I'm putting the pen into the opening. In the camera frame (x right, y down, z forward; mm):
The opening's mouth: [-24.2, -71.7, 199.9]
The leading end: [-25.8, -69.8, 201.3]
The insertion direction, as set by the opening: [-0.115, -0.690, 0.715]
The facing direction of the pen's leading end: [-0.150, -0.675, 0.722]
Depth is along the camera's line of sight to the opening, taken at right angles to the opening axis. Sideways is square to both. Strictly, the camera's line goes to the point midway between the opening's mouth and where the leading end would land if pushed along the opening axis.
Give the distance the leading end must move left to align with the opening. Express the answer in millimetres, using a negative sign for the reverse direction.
-1.6

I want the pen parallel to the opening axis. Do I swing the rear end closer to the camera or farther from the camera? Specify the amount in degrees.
Farther, 1°

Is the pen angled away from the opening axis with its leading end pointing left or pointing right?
Left

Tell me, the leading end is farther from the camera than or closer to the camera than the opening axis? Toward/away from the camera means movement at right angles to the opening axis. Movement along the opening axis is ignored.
Farther
